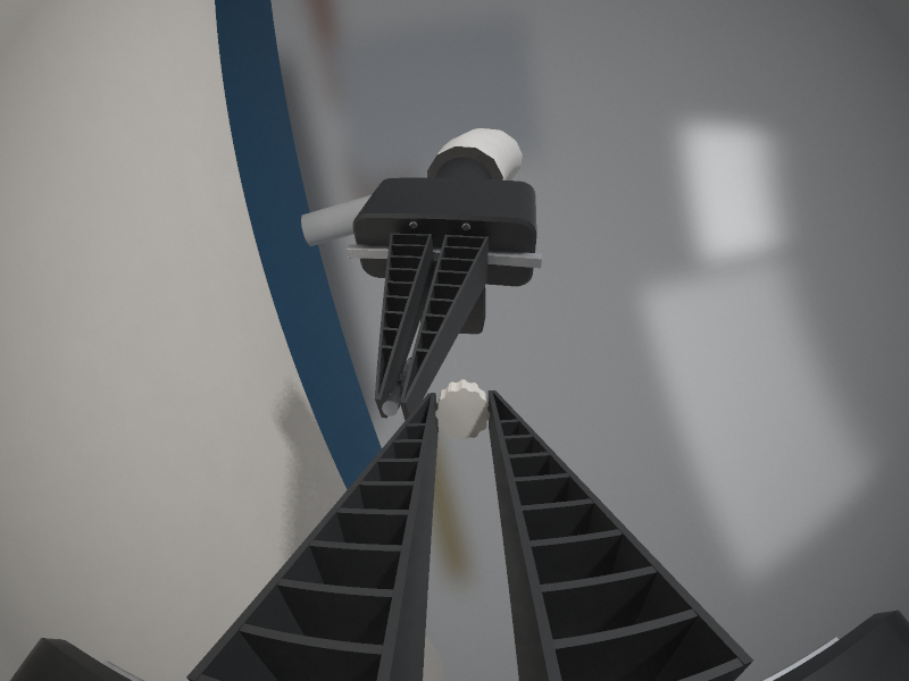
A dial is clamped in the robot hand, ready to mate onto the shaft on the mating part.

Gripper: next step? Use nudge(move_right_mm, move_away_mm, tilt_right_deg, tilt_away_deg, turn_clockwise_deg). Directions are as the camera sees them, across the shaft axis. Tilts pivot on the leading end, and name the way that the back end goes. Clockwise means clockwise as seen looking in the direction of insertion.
nudge(-27.5, 12.2, 0, 0, 0)
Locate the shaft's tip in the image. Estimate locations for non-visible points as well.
(389, 408)
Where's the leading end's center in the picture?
(462, 404)
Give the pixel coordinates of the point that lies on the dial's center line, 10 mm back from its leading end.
(462, 411)
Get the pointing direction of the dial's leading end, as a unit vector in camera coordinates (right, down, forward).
[0.01, -0.12, 0.99]
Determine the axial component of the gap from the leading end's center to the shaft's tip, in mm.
5 mm
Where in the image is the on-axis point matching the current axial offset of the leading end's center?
(387, 412)
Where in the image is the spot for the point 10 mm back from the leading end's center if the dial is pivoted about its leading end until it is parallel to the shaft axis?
(462, 411)
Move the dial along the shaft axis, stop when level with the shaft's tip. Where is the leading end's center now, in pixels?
(462, 400)
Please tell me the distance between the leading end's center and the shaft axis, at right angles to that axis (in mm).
30 mm
